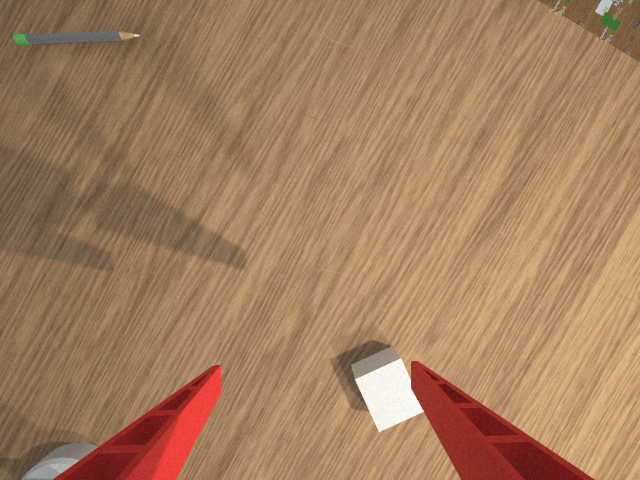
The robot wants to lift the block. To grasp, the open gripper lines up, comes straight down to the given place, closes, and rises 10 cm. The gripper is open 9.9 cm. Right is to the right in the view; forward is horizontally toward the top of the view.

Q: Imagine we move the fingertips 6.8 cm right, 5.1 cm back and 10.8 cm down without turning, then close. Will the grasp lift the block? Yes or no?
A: Yes
